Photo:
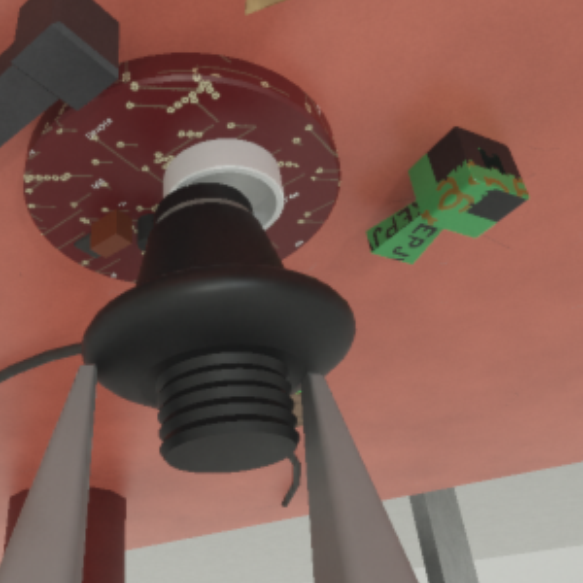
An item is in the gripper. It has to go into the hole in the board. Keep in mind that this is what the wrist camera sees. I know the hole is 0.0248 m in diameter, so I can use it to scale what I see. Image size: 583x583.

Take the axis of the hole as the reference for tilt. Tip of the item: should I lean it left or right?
Right.
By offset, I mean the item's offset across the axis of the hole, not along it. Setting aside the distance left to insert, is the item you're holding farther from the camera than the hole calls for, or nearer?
Nearer
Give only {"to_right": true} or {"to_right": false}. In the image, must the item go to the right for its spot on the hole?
{"to_right": true}
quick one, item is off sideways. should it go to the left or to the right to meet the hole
to the right
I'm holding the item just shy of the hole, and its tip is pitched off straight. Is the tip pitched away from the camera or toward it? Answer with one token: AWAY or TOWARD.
TOWARD
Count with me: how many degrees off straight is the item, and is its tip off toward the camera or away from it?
2 degrees, toward the camera.
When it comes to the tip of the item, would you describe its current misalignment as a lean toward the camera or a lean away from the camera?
Toward
